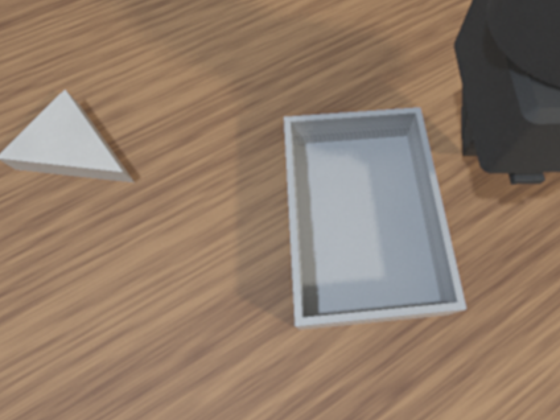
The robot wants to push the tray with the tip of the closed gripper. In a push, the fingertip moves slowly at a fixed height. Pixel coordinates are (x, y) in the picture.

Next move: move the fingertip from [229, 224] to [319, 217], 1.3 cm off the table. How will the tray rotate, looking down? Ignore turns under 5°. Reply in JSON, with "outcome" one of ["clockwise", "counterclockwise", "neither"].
{"outcome": "neither"}
